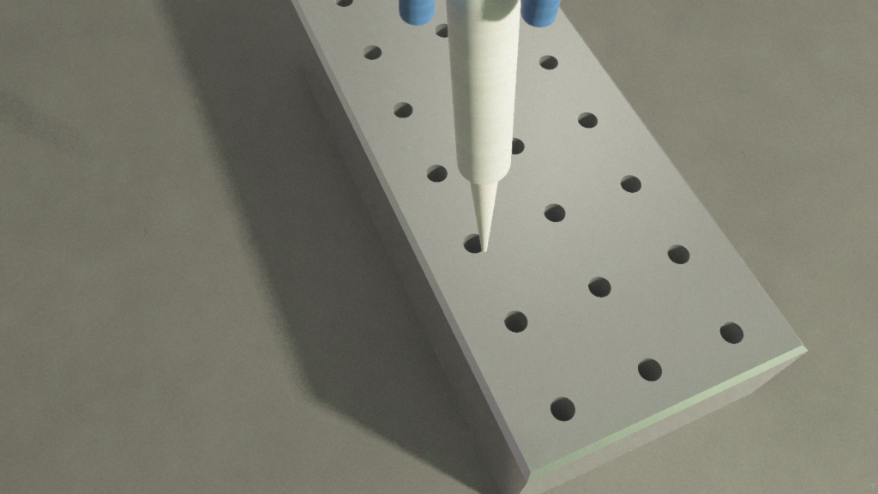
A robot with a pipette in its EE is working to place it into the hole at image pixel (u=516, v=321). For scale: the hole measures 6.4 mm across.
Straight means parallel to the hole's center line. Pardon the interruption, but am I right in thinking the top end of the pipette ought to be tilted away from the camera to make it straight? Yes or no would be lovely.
Yes
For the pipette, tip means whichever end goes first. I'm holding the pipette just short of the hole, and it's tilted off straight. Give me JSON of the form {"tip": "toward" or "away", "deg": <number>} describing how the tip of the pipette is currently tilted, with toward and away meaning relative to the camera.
{"tip": "away", "deg": 6}
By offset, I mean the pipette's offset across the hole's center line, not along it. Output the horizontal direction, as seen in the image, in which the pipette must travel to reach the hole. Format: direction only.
right
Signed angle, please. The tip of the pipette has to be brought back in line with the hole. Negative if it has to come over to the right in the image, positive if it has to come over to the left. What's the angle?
4°
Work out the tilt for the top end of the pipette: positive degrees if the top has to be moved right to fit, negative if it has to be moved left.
+4°
